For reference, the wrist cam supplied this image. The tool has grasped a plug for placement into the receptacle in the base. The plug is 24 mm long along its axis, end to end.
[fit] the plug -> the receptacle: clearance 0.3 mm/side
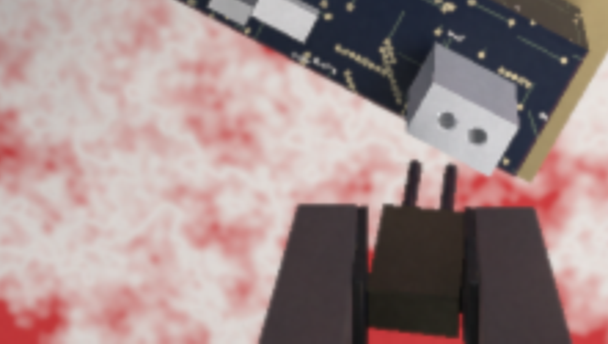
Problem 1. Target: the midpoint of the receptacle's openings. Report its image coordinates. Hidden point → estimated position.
(461, 129)

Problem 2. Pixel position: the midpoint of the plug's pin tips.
(433, 167)

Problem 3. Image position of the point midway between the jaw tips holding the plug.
(415, 271)

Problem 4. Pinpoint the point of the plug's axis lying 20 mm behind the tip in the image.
(416, 290)

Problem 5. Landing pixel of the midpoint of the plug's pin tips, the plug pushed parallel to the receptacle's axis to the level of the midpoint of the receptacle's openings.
(435, 128)

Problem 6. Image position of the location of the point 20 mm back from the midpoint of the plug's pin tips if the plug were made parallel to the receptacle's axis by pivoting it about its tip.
(428, 273)

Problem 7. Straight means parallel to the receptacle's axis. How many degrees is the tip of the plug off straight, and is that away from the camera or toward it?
7°, toward the camera

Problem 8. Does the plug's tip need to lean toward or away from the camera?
It needs to lean away from the camera.

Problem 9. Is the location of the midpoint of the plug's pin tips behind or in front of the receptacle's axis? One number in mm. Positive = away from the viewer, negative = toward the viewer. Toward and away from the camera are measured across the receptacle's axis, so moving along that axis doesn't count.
0.1

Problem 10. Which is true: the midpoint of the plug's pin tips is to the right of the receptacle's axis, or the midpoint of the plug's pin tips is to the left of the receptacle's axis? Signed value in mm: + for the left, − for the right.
3.9

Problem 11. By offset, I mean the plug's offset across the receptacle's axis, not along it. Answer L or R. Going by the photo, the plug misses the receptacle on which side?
L

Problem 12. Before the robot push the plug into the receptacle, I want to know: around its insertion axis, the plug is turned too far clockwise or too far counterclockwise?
Too far counterclockwise

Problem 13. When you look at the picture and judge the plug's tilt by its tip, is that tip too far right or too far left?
The tip is too far right.
